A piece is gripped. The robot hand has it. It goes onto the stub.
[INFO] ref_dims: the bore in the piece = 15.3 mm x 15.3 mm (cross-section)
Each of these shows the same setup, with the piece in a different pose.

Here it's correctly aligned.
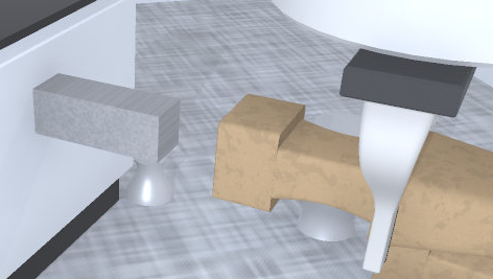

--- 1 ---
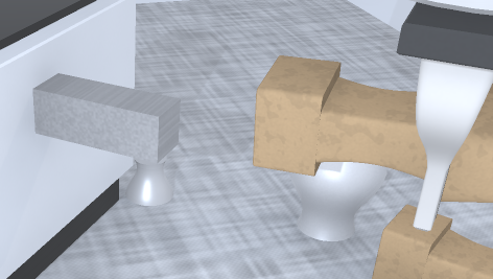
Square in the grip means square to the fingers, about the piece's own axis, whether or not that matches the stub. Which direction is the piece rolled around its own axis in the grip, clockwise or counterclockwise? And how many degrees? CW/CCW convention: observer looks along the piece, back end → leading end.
Counterclockwise, 0.1 degrees
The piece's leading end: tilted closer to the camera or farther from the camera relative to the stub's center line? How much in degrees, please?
Closer, 2.4 degrees
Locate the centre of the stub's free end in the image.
(169, 130)
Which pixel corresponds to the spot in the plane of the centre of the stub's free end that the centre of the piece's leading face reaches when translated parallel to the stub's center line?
(176, 91)
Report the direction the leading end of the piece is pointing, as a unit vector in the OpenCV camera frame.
[-0.91, -0.20, 0.36]

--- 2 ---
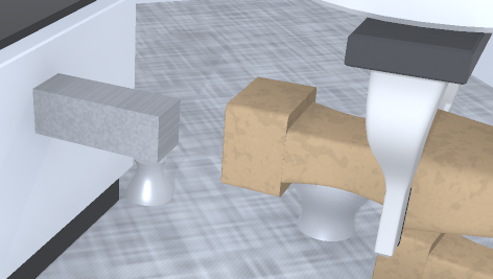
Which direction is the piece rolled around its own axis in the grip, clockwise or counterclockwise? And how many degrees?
0.0 degrees
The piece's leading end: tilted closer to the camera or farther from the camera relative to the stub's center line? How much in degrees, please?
Farther, 2.0 degrees
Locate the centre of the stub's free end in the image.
(169, 130)
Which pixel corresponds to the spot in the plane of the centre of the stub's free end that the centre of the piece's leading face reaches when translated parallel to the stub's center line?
(167, 113)
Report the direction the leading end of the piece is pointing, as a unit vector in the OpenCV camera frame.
[-0.87, -0.26, 0.42]

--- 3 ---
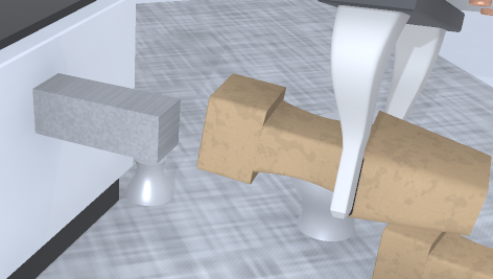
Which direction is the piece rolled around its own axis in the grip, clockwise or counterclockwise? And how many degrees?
Counterclockwise, 15.8 degrees
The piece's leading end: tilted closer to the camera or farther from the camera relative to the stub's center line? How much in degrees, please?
Closer, 5.6 degrees
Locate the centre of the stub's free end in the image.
(169, 130)
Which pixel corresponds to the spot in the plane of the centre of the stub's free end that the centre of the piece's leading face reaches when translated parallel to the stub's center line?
(188, 114)
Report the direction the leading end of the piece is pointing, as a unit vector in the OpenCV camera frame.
[-0.91, -0.31, 0.28]

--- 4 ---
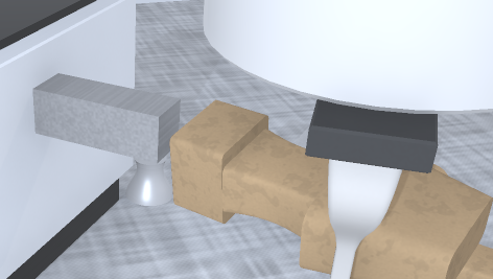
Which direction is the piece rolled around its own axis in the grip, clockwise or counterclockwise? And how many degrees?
Counterclockwise, 7.3 degrees
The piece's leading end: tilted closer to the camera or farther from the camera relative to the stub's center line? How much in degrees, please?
Farther, 9.5 degrees
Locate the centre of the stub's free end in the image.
(169, 130)
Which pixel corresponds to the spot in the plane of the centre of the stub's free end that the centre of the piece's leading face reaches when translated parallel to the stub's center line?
(163, 144)
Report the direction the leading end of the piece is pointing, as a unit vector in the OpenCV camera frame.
[-0.78, -0.35, 0.52]

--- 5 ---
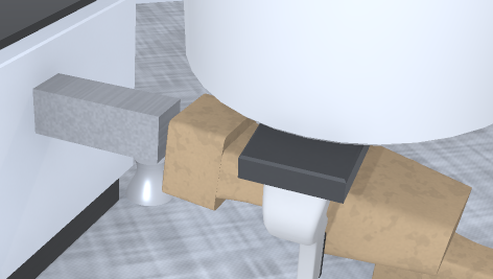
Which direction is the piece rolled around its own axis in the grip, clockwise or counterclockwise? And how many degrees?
Clockwise, 12.2 degrees
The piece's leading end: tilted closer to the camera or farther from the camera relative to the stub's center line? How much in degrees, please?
Farther, 0.8 degrees
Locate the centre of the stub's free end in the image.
(169, 130)
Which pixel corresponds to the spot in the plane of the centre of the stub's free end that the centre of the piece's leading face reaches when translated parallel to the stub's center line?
(167, 138)
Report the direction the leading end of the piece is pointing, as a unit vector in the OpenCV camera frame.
[-0.86, -0.34, 0.38]
